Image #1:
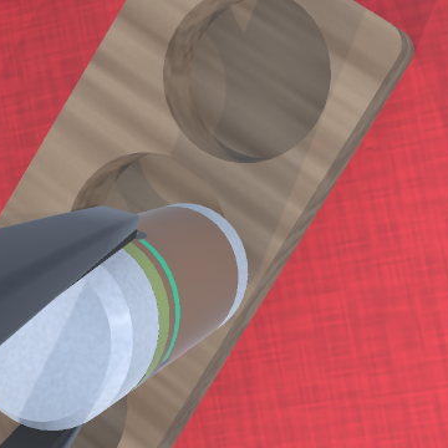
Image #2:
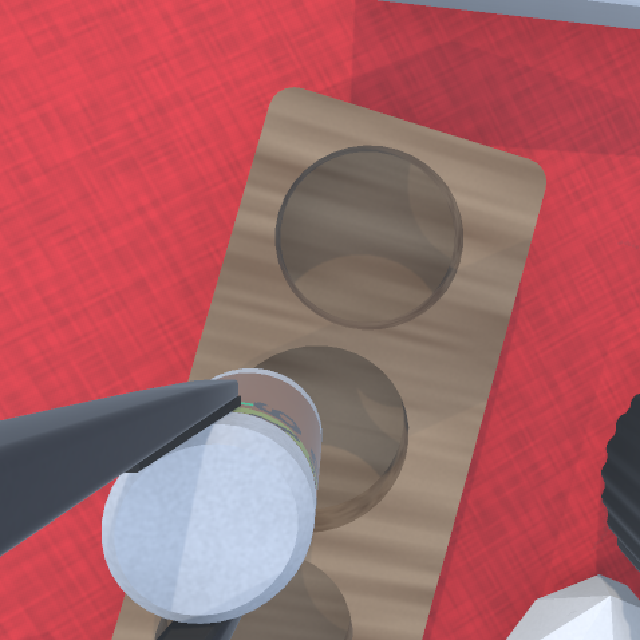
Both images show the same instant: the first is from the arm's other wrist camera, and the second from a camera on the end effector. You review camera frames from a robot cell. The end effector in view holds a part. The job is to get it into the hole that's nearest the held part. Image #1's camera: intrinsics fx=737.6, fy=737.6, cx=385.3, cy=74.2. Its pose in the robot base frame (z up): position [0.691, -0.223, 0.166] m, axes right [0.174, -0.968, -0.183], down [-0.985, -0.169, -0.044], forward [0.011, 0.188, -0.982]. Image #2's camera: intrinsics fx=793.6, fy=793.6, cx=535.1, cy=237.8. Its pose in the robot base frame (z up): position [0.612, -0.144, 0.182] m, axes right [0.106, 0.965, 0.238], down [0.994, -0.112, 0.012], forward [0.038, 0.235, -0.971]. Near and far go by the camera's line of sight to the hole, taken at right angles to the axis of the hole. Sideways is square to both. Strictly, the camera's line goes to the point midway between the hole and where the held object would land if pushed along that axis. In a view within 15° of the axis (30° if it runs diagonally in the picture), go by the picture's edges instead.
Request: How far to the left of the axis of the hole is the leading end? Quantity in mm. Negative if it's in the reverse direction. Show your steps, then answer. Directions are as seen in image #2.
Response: Leading end at (249, 436), hole at (314, 439)
Gap along the axis ≈ 1.5 mm
Pushed straight in, it lands at (250, 434)
Its miss has a component of 64.0 px to the left
Scale that way ≈ 5.61 px/mm
Offset = 64.0 / 5.61 = 11.4 mm
Answer: 11.4
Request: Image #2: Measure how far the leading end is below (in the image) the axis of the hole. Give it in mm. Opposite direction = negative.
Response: -1.6
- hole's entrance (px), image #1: (145, 239)
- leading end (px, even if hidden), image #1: (190, 267)
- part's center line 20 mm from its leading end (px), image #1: (138, 292)
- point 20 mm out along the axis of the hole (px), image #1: (88, 259)
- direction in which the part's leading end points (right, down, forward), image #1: [0.18, 0.04, 0.98]
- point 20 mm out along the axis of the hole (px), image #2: (310, 470)
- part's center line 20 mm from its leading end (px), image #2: (235, 468)
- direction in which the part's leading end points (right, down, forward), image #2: [-0.24, -0.01, 0.97]
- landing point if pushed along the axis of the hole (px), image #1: (193, 265)
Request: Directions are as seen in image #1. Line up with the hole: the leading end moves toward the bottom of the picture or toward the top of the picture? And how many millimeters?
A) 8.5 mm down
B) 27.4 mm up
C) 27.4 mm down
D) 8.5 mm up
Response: D
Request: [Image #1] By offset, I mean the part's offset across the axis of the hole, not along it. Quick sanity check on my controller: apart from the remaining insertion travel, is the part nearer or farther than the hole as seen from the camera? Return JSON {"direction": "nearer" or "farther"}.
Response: {"direction": "nearer"}
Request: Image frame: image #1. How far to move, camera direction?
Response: 7.8 mm away from the camera.
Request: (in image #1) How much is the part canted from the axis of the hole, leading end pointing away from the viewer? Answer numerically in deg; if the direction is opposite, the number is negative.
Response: 0
